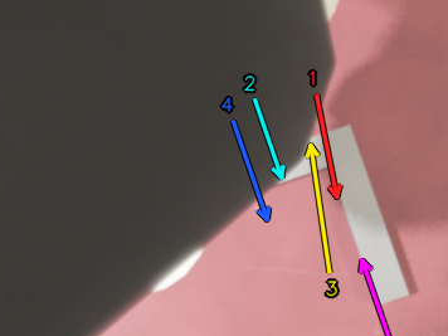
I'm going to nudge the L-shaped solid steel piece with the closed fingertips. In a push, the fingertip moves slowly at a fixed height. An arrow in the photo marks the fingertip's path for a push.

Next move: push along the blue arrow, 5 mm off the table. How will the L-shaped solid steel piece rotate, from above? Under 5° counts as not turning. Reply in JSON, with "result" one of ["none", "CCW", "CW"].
{"result": "CCW"}

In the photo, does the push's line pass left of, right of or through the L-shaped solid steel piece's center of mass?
Left of it

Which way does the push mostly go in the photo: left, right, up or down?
down

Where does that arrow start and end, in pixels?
From (233, 121) to (267, 219)
